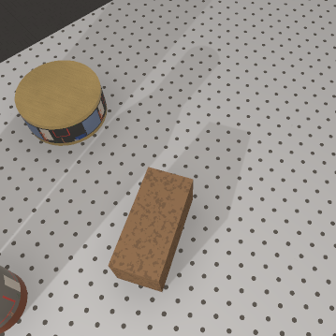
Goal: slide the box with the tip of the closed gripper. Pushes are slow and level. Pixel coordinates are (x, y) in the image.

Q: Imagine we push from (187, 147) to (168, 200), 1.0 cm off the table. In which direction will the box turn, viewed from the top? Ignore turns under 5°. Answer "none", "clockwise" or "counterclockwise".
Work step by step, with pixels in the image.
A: In the image, it goes mostly down.
The center of mass is at (155, 228). Projected to the push's height, it's at (156, 232).
The push's line passes through the center of mass.
Pushing down, through the center of mass, slides it with almost no turn.
Answer: none
